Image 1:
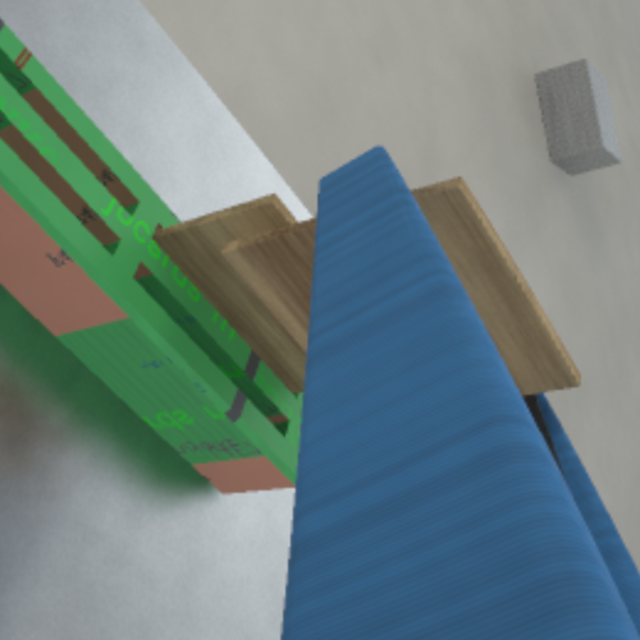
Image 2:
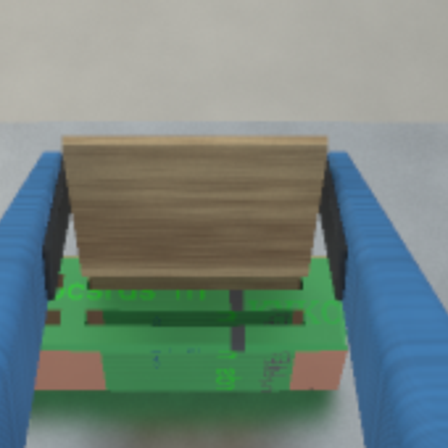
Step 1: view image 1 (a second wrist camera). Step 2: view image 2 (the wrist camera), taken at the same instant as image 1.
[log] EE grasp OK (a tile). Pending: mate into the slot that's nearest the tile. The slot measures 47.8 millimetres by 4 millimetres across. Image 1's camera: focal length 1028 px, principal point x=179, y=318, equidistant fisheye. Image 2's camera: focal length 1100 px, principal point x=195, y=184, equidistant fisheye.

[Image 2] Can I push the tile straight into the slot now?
Yes. It's lined up and straight, so slide it straight in.
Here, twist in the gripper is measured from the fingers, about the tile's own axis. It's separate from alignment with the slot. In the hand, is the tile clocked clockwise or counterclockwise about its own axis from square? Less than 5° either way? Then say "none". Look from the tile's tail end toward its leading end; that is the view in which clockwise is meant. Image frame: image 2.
none
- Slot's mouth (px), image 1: x=217, y=354
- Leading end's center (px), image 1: x=298, y=338
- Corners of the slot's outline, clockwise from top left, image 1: x=140, y=260, x=290, y=421, x=284, y=437, x=132, y=277
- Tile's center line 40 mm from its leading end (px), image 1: x=512, y=293
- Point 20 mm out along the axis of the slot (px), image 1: x=307, y=336
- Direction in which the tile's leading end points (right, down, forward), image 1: [-0.74, 0.18, 0.65]
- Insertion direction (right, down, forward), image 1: [-0.74, 0.18, 0.65]
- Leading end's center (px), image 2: x=195, y=273
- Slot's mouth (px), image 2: x=195, y=318
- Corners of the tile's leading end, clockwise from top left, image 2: x=82, y=268, x=307, y=268, x=308, y=277, x=81, y=277
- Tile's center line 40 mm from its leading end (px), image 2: x=195, y=149
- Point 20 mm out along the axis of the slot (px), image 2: x=195, y=268
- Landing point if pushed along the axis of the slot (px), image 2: x=195, y=318
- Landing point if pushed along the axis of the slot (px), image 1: x=217, y=354
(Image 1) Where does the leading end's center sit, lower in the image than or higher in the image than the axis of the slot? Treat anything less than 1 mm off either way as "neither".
neither
